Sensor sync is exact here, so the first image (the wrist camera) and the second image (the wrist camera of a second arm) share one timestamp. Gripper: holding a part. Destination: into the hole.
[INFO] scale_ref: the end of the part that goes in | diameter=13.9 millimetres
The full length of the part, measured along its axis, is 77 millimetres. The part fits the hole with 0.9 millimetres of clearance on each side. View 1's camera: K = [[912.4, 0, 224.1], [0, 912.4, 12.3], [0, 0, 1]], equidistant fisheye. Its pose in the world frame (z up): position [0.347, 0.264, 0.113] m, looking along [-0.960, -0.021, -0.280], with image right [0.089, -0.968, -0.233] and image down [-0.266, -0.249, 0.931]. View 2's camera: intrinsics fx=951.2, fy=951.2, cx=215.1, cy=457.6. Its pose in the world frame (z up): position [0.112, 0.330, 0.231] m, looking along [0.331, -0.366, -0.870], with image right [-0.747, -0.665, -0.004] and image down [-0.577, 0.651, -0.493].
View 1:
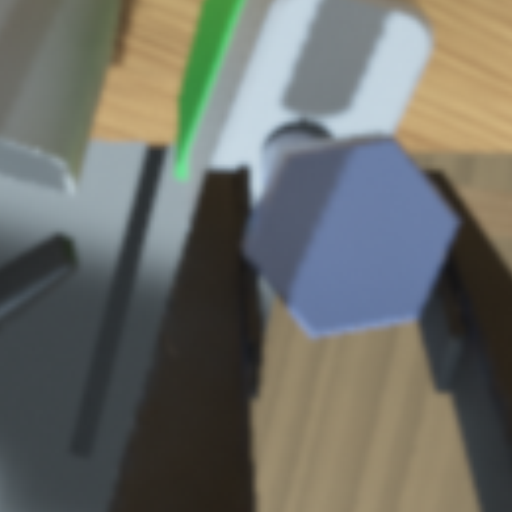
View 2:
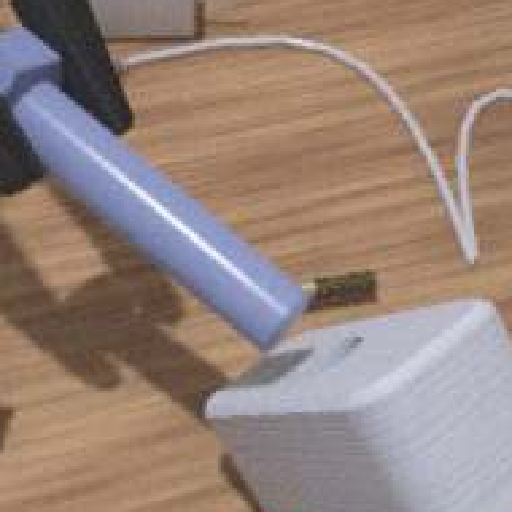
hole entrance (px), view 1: [300, 152]
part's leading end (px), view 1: [295, 168]
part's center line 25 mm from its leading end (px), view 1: [307, 183]
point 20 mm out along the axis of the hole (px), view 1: [310, 211]
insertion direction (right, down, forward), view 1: [-0.02, -0.40, 0.92]
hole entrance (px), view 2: [325, 359]
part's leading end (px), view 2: [286, 324]
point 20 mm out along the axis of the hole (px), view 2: [271, 266]
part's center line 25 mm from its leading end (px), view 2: [185, 241]
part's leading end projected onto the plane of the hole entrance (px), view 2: [311, 366]
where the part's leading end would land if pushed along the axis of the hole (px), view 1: [291, 143]

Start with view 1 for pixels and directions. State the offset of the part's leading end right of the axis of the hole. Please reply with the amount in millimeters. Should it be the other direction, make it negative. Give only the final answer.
-1.4

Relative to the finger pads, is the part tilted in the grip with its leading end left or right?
right

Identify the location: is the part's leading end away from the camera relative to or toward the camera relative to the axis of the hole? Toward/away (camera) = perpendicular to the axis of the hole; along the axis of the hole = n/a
toward

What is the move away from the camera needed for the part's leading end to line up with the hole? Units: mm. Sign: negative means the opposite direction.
+2.7

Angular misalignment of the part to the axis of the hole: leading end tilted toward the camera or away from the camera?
away

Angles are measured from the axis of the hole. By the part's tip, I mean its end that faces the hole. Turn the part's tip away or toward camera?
toward

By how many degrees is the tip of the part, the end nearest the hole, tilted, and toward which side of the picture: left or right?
4° to the left

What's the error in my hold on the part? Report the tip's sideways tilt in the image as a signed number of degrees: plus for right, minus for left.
-4°

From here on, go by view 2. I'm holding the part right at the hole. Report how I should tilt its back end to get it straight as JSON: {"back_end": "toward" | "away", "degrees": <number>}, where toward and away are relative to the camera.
{"back_end": "toward", "degrees": 19}
